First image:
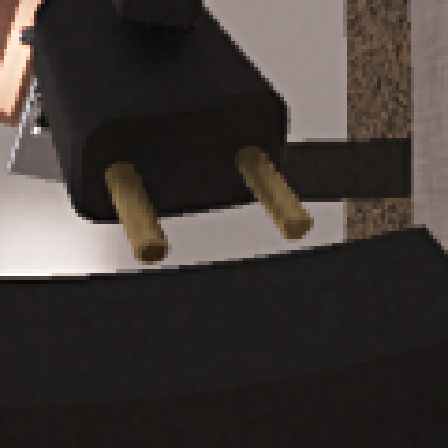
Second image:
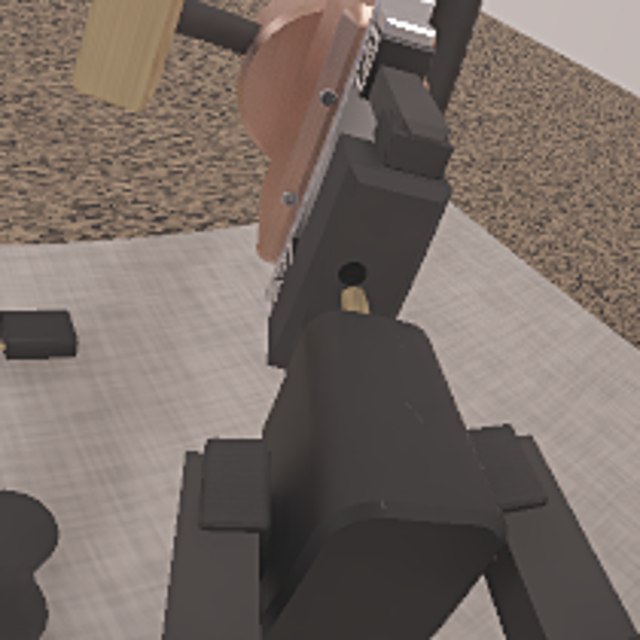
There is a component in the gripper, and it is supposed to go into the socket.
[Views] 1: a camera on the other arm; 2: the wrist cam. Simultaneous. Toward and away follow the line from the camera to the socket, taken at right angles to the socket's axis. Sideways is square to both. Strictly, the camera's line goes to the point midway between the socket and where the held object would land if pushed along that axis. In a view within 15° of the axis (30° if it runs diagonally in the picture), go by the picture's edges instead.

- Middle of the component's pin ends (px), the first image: (228, 242)
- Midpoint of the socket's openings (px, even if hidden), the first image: (249, 295)
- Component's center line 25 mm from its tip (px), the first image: (173, 143)
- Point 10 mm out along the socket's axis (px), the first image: (228, 247)
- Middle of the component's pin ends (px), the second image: (336, 337)
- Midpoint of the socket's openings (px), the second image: (336, 311)
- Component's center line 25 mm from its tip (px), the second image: (347, 412)
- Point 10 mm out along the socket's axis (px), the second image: (340, 339)
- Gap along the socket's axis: 9.8 mm
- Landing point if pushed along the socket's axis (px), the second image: (332, 310)
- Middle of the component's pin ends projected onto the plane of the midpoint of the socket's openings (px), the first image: (249, 290)
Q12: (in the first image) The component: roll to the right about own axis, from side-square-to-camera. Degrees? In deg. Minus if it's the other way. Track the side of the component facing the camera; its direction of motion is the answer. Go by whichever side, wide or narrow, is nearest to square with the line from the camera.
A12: 26
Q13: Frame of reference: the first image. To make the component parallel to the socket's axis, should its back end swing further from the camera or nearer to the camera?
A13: Further
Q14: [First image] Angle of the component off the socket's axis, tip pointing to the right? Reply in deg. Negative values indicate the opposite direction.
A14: 3
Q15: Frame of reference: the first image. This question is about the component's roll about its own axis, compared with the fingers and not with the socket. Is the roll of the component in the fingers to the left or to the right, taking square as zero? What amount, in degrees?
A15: Left, 15°
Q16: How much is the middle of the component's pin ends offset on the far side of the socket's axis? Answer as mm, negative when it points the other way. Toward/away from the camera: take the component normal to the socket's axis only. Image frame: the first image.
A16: -0.9
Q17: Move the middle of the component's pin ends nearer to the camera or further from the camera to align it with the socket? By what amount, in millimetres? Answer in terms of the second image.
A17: Further, 0.5 mm
